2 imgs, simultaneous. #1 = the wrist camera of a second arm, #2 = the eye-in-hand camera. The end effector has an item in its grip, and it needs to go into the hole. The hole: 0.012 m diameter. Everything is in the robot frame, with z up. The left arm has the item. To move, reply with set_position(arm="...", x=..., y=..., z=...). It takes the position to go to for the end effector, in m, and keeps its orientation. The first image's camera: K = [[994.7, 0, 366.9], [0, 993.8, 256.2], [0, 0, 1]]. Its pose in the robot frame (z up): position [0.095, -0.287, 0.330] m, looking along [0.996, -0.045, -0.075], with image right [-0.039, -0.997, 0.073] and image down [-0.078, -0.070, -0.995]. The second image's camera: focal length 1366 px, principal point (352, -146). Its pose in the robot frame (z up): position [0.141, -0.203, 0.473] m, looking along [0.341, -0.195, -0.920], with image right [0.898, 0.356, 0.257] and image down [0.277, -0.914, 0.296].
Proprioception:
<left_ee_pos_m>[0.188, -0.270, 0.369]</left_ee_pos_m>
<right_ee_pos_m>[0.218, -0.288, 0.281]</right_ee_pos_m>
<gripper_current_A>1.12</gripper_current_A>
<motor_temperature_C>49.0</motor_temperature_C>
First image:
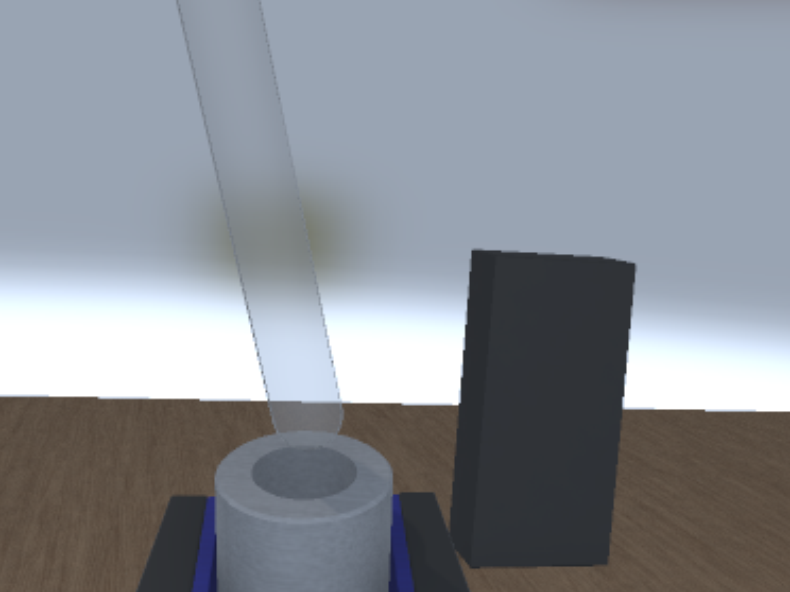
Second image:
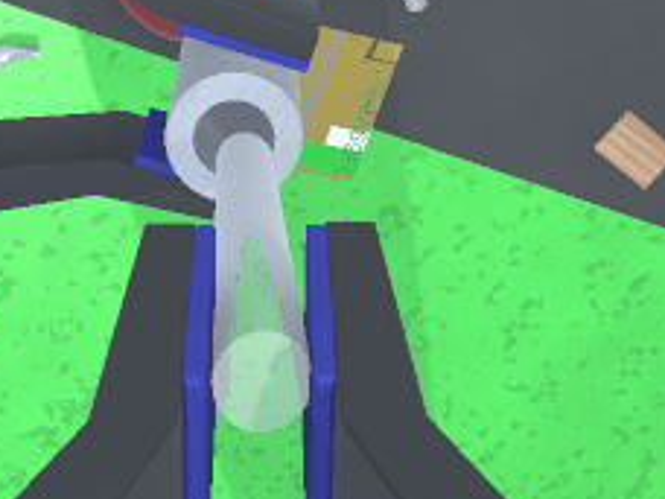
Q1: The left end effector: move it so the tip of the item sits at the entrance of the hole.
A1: set_position(arm="left", x=0.187, y=-0.269, z=0.366)
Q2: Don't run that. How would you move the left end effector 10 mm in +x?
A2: set_position(arm="left", x=0.198, y=-0.270, z=0.369)
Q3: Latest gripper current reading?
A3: 1.12 A
